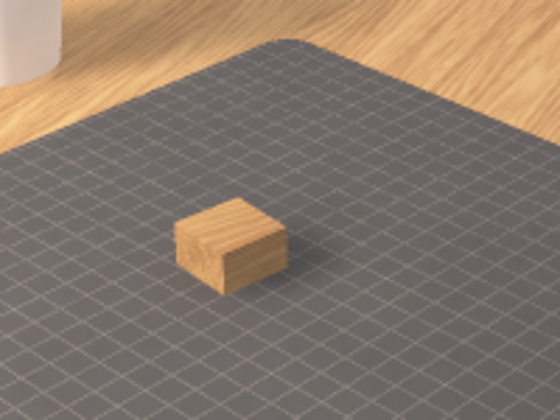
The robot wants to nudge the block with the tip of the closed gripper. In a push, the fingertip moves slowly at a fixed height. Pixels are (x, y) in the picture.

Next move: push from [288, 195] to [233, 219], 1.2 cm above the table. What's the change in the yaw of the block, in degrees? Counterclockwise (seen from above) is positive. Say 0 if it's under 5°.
17
